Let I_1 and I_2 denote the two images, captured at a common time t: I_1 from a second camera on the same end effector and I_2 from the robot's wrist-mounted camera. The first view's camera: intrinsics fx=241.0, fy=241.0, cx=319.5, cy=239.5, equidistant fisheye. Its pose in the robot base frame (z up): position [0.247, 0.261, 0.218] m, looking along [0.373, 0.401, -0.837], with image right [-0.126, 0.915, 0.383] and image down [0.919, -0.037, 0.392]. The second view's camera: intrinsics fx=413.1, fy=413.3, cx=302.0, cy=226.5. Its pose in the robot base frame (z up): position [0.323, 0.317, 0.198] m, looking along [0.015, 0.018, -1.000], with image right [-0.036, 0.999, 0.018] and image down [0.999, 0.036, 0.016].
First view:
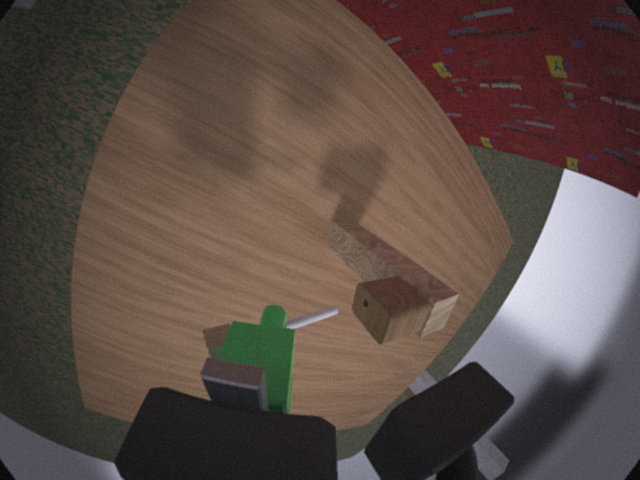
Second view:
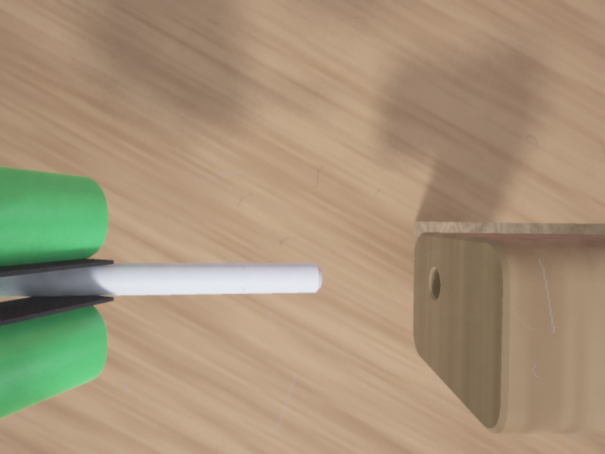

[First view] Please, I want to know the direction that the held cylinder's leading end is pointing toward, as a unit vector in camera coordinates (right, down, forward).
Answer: [0.83, -0.12, 0.55]
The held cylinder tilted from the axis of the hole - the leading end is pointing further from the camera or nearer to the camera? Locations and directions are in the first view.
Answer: further
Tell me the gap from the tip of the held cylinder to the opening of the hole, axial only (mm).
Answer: 20.8 mm
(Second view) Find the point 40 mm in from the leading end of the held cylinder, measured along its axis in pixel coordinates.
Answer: (71, 279)
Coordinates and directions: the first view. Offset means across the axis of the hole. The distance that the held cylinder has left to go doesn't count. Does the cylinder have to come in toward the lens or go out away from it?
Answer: out
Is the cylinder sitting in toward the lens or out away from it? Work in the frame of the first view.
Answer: in
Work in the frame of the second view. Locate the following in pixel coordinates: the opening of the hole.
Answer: (434, 283)
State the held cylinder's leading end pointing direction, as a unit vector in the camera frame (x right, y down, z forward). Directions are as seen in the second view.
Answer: [0.98, 0.02, 0.21]
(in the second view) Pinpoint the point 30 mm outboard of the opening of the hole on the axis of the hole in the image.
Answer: (267, 282)
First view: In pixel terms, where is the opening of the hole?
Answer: (365, 303)
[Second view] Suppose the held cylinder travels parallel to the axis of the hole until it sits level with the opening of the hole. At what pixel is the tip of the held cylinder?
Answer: (436, 278)
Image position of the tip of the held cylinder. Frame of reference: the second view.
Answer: (319, 277)
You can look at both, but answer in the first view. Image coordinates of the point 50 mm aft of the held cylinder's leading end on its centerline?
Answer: (253, 335)
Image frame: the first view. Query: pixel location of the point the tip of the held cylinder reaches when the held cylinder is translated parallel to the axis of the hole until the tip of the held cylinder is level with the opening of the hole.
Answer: (366, 302)
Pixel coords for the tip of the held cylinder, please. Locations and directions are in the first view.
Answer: (336, 309)
